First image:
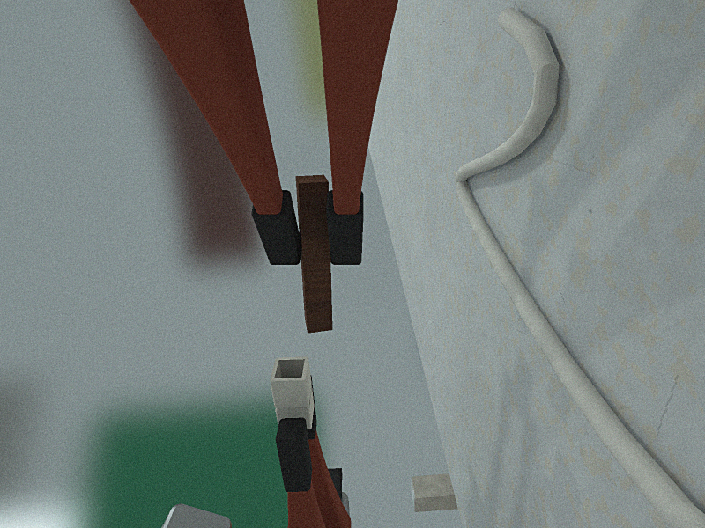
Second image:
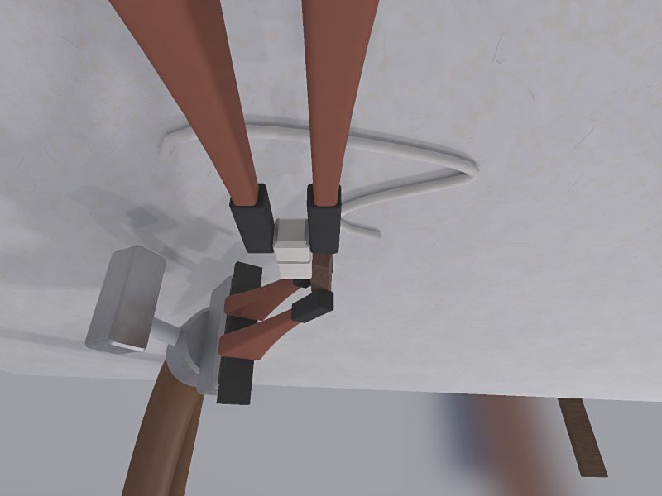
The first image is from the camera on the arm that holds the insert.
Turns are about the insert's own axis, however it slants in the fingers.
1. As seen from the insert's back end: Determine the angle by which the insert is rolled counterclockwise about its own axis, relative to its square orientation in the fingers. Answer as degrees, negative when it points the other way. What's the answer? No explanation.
12
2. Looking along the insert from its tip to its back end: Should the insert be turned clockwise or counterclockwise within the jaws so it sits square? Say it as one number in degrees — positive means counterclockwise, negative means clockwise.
12
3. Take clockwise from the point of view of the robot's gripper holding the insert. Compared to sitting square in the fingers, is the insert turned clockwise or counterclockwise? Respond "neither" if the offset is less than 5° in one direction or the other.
counterclockwise
